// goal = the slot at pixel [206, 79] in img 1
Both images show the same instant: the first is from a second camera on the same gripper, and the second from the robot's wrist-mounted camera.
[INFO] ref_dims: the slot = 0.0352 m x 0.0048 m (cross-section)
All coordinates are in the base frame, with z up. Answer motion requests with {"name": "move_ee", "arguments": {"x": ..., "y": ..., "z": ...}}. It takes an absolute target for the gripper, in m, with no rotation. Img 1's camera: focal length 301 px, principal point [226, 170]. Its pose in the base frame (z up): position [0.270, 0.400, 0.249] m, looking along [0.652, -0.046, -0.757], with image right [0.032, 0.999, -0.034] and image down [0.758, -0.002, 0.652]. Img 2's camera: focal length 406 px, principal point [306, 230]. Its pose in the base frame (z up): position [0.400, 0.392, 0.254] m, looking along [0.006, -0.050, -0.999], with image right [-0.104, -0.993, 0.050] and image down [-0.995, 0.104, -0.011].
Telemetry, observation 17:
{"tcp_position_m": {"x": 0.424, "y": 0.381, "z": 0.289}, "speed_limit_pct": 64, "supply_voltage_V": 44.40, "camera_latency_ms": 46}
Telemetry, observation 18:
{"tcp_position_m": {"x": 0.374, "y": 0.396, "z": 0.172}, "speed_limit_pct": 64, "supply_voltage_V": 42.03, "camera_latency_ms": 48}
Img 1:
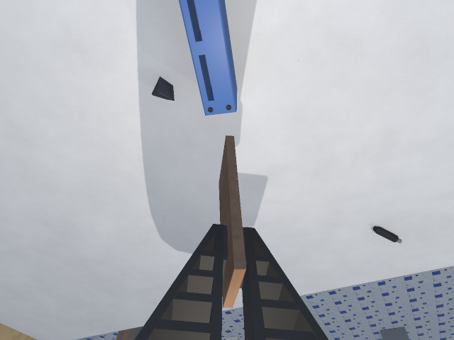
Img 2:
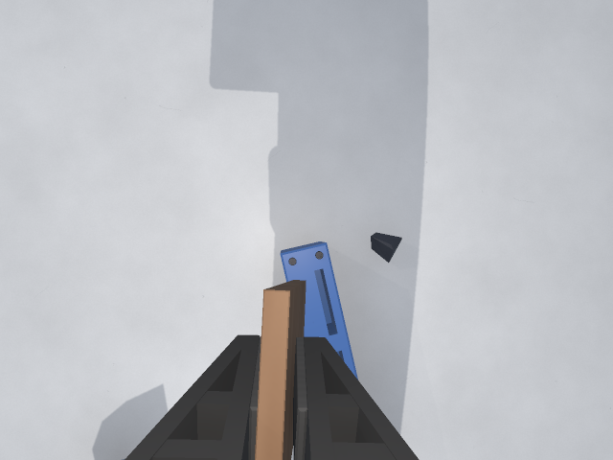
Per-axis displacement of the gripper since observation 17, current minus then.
{"x": -0.050, "y": 0.015, "z": -0.117}

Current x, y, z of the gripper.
{"x": 0.374, "y": 0.396, "z": 0.172}

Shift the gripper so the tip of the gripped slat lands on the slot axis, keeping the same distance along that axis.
{"name": "move_ee", "arguments": {"x": 0.368, "y": 0.379, "z": 0.172}}

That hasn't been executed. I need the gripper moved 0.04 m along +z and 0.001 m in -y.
{"name": "move_ee", "arguments": {"x": 0.374, "y": 0.395, "z": 0.212}}

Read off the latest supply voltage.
42.03 V
